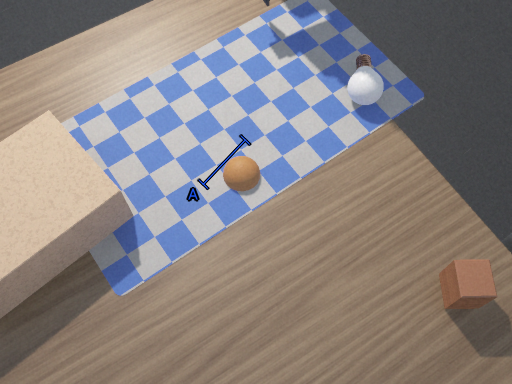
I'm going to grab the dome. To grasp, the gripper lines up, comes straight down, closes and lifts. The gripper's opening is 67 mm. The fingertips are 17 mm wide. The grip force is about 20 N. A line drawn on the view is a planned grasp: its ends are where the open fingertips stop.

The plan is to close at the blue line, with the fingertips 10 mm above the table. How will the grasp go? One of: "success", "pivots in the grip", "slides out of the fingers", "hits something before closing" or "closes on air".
slides out of the fingers
